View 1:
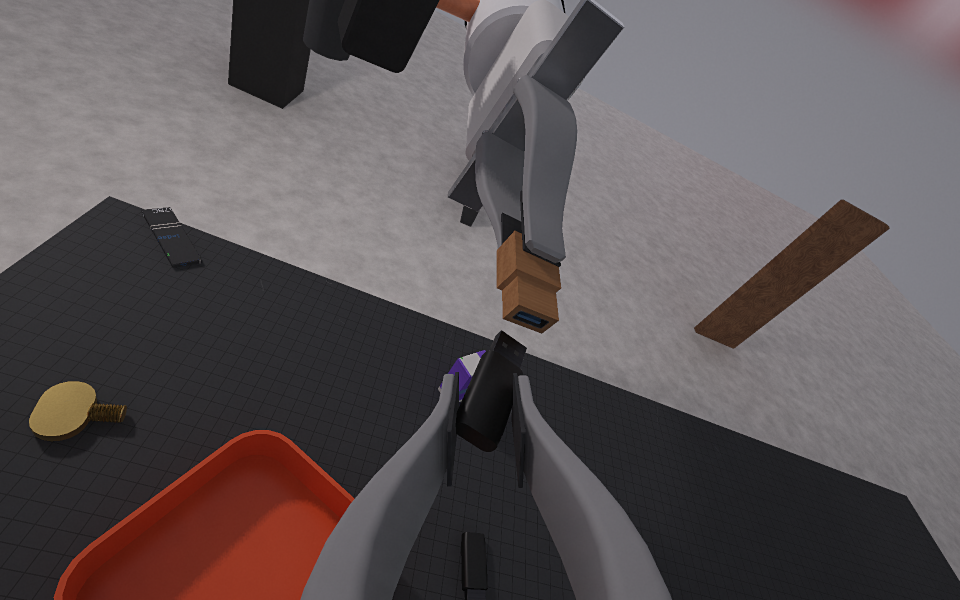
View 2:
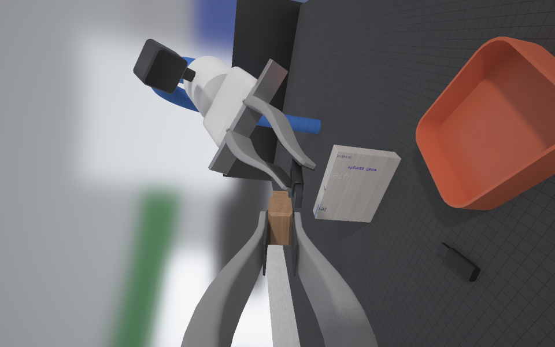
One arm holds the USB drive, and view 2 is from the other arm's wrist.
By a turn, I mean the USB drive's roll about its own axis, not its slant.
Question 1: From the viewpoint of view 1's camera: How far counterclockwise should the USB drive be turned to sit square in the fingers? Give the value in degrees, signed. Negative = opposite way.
31
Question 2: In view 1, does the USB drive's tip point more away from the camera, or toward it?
Away
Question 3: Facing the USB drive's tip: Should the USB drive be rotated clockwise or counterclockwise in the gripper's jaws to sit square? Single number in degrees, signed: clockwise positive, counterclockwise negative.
31
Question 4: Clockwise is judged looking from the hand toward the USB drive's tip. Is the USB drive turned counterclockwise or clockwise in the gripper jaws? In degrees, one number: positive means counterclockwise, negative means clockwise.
-31
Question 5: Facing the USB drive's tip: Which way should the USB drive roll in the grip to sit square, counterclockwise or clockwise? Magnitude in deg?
Clockwise, 31°
